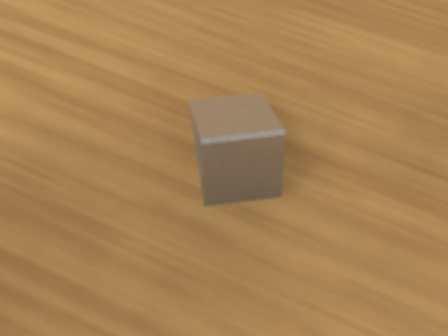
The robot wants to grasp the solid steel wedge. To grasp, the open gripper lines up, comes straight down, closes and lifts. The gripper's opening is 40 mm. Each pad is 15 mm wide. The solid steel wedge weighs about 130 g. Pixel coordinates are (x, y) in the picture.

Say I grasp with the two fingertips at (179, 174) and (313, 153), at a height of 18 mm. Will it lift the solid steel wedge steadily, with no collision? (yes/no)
yes
